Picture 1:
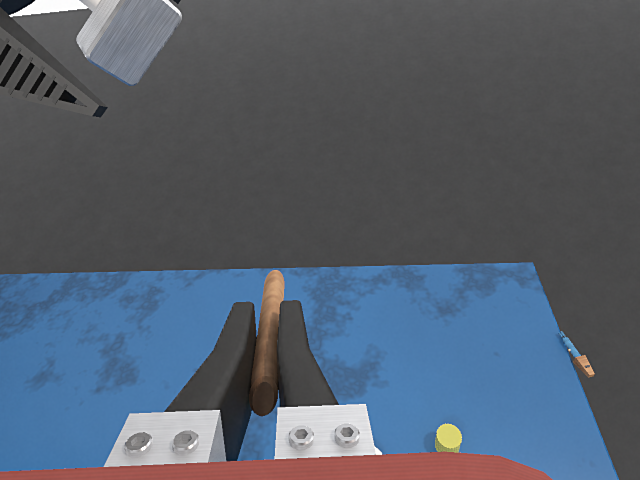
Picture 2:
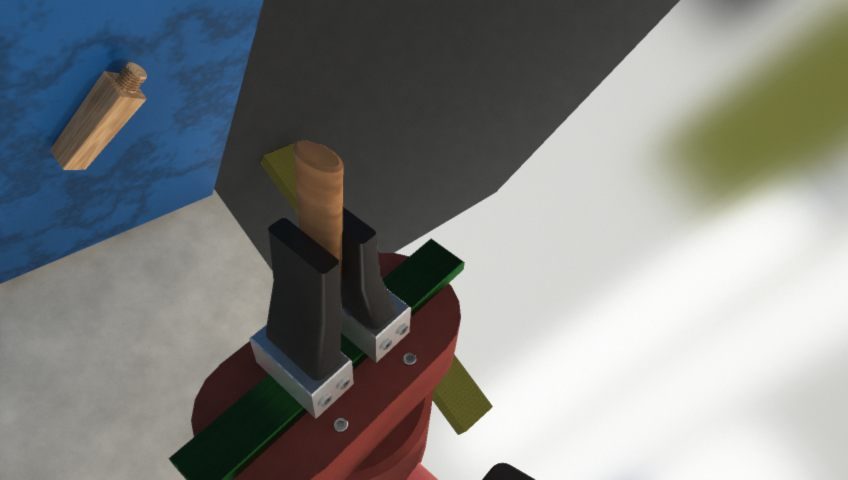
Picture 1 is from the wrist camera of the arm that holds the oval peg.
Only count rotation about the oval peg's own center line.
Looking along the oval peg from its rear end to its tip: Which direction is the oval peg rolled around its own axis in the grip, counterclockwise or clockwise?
Clockwise
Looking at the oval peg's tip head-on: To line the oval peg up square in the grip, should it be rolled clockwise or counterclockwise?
Clockwise
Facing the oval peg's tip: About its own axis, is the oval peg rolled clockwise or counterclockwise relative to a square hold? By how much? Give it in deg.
8° counterclockwise
